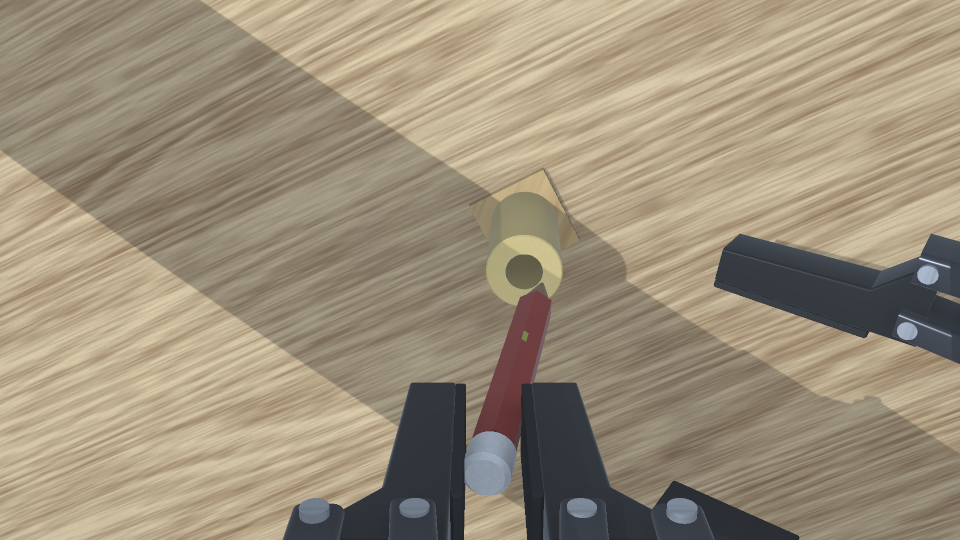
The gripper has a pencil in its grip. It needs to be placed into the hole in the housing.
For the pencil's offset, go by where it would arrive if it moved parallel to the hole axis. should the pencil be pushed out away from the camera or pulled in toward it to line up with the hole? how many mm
pulled in toward the camera, 1.4 mm
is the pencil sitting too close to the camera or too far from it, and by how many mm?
too far from the camera, 1.4 mm
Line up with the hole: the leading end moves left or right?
left
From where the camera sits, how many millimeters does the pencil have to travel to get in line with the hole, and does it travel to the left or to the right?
4.8 mm, to the left
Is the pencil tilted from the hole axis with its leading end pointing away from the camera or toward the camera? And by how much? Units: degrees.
toward, 2 degrees
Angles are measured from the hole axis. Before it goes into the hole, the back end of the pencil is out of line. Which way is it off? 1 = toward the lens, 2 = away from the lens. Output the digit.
2
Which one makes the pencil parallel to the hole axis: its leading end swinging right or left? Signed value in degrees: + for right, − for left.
-7
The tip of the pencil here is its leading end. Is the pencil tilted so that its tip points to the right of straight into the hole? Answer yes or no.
yes
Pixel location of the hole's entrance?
(524, 271)
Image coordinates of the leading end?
(542, 284)
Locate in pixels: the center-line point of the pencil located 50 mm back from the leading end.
(516, 370)
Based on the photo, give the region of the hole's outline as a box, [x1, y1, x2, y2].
[505, 254, 542, 289]
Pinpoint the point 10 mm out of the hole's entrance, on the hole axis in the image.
(524, 285)
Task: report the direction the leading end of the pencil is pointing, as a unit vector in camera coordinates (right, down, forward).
[0.17, -0.37, 0.91]
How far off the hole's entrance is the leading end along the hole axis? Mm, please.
5.9 mm
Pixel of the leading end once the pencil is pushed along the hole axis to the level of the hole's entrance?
(541, 276)
